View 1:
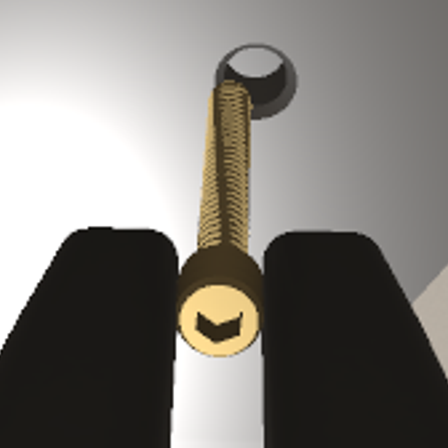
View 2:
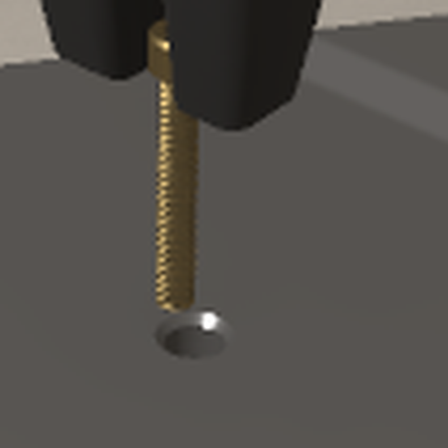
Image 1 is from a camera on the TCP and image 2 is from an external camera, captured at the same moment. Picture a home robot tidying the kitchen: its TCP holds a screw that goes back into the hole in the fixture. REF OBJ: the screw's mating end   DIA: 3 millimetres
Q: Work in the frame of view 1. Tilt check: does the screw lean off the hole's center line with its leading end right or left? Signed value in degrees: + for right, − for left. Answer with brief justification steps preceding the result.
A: Leading end at [230, 99]
20 mm back along its center line: [220, 289]
If it were straight, that would be at [228, 303]
The difference has a component of 7.5 px left
At about 18.58 px/mm, that's 7.5 / 18.58 = 0.4 mm
Its rear end leans asin(0.4 / 20) = 1° that way, so its leading end points right
=> +1

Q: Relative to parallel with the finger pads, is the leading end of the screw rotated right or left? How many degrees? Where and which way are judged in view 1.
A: Right, 1 degree

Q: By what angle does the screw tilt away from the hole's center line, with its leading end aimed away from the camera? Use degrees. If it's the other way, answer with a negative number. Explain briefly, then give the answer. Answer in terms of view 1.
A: If it were straight, the screw would be seen about 31° from end-on
It's seen about 29° from end-on
Its rear end leans 31 - 29 = 2° toward the camera, so its leading end points away from the camera
=> +2
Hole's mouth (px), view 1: [255, 81]
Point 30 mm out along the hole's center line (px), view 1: [264, 417]
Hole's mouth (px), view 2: [194, 335]
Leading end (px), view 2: [175, 302]
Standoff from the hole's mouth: 2.2 mm
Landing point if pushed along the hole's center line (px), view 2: [175, 326]
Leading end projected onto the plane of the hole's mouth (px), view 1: [230, 82]

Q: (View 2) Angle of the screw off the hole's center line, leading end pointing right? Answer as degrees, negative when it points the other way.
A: -1
